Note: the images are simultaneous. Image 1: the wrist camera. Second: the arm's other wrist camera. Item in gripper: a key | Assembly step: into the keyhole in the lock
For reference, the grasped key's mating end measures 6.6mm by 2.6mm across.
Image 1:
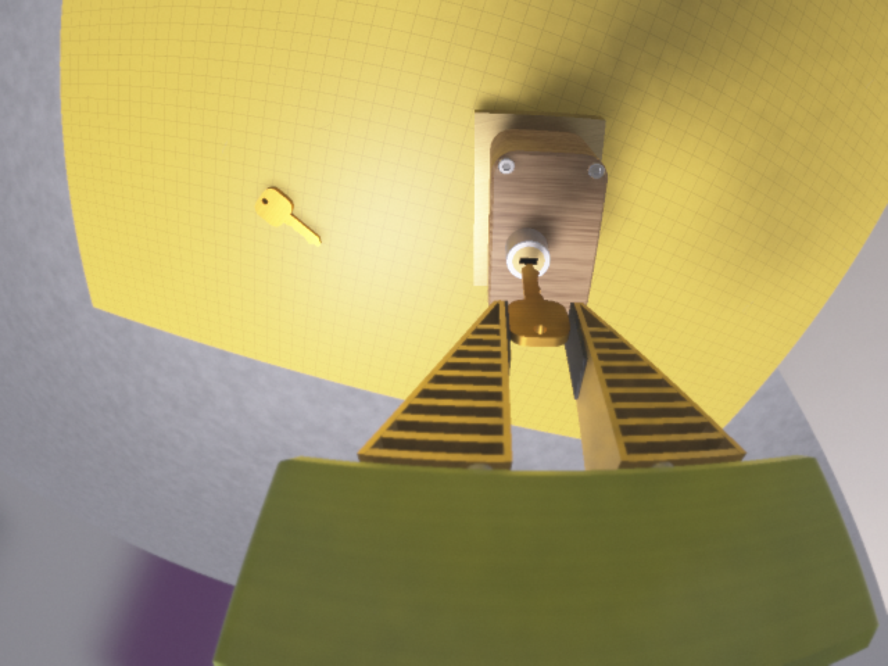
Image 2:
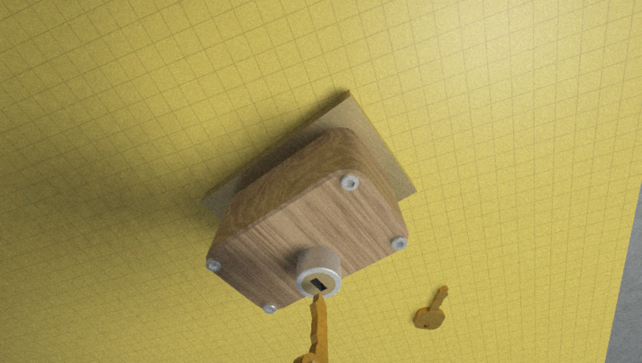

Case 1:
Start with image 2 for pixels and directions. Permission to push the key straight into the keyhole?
Yes. It's lined up and straight, so slide it straight in.

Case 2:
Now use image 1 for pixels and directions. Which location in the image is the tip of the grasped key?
(529, 267)

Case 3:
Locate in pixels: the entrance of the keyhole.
(528, 261)

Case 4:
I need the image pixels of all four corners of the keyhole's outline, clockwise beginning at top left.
(519, 257), (538, 258), (537, 265), (518, 264)

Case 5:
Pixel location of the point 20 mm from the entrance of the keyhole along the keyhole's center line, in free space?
(533, 290)

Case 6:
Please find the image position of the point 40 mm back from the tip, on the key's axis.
(539, 336)

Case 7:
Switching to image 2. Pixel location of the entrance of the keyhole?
(318, 284)

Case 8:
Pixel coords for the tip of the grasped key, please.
(318, 295)

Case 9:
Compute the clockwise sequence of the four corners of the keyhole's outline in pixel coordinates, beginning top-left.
(309, 281), (316, 277), (327, 288), (321, 291)

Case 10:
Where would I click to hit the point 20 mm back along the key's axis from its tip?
(318, 351)

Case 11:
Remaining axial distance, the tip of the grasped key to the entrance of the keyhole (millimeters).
5 mm

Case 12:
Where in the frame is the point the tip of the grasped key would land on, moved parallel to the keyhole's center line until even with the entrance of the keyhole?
(318, 284)

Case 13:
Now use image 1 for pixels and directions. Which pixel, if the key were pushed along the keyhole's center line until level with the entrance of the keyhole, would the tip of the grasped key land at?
(528, 260)
